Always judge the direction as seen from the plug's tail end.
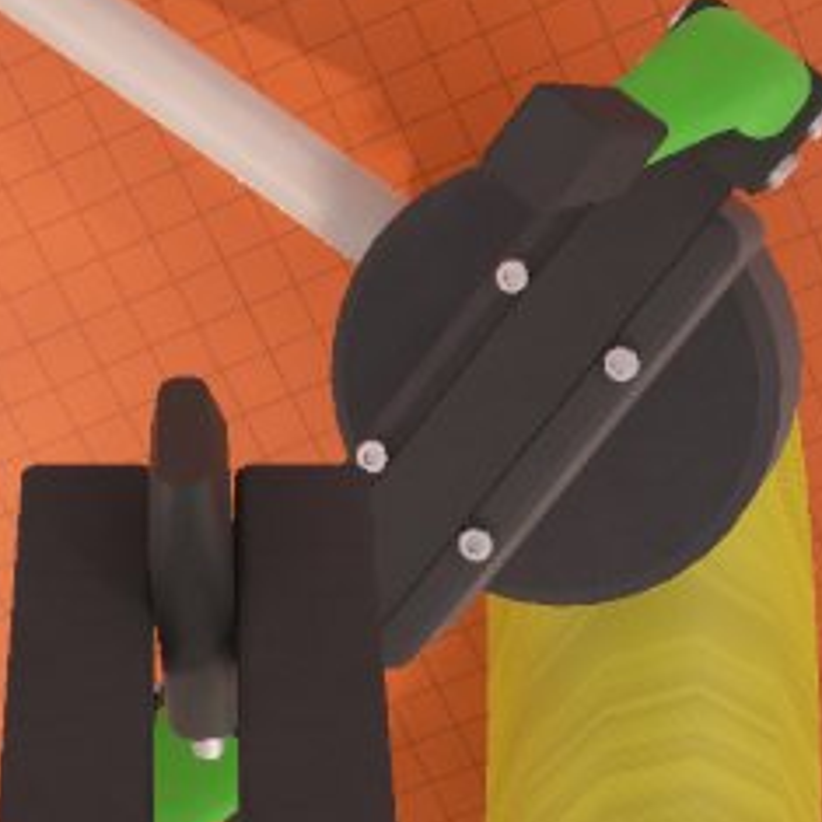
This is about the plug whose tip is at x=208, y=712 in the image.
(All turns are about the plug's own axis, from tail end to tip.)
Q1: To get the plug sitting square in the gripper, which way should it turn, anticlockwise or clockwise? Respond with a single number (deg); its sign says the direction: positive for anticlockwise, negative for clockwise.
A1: 0

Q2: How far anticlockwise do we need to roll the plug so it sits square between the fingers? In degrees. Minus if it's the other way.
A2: 0
